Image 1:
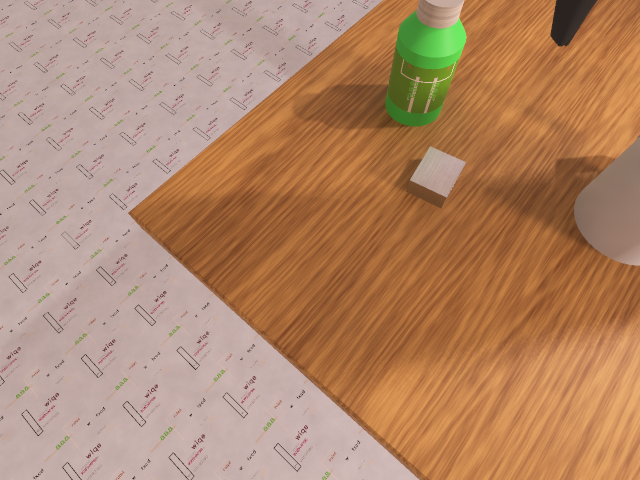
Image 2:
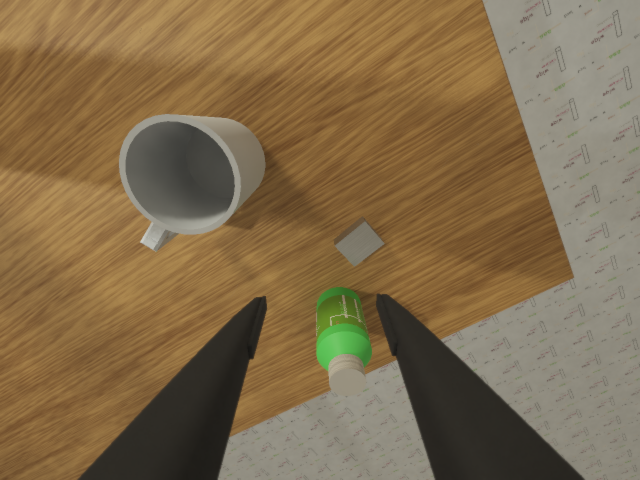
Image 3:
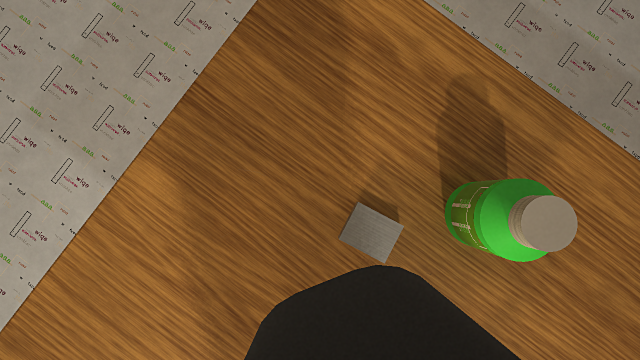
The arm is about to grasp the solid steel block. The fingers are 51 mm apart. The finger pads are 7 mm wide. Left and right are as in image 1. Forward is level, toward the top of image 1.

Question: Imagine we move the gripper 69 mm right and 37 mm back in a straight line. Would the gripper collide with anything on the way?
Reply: No
